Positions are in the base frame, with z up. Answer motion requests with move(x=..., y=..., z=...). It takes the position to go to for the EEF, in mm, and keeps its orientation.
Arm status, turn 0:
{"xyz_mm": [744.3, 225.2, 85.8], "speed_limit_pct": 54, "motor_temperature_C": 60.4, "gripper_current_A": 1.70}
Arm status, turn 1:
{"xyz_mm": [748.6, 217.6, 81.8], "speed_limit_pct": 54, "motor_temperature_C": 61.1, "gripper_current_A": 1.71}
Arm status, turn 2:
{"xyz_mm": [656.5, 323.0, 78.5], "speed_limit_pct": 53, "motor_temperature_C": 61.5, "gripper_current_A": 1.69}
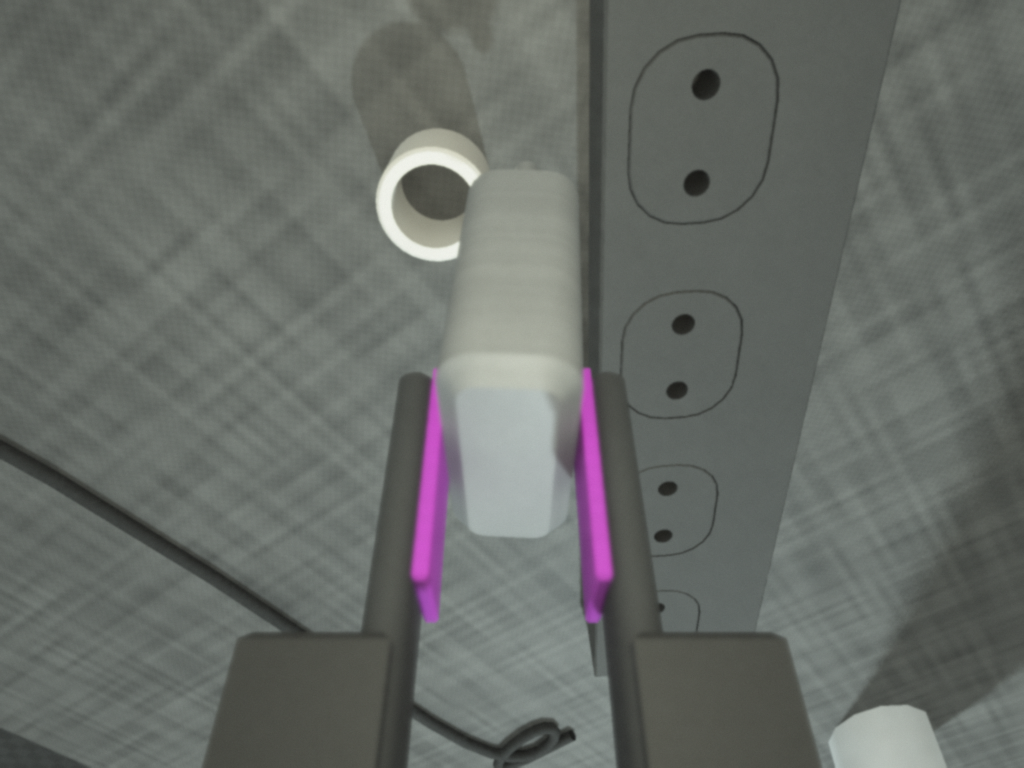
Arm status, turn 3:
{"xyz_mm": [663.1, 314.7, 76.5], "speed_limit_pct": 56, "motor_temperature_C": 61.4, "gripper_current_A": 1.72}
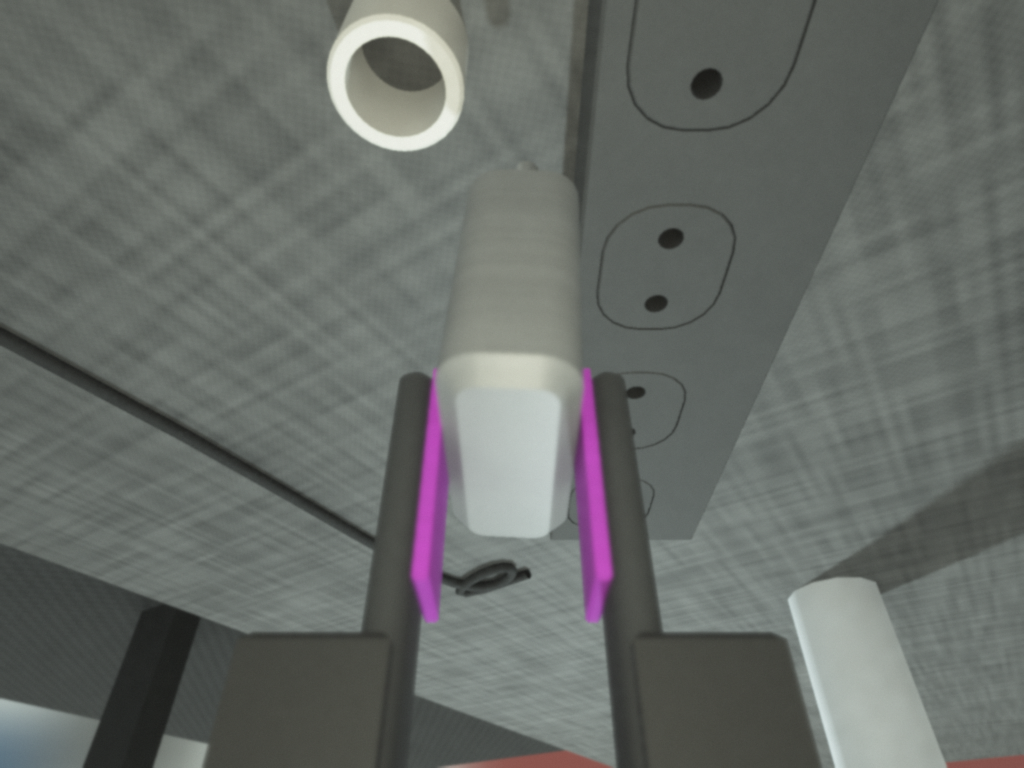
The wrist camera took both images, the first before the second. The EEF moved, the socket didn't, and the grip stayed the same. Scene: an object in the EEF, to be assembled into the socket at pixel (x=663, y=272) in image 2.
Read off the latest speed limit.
56%

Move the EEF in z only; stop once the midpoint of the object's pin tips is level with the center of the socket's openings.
move(x=663.1, y=314.7, z=67.3)

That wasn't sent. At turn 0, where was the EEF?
[744.3, 225.2, 85.8]

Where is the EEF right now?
[663.1, 314.7, 76.5]
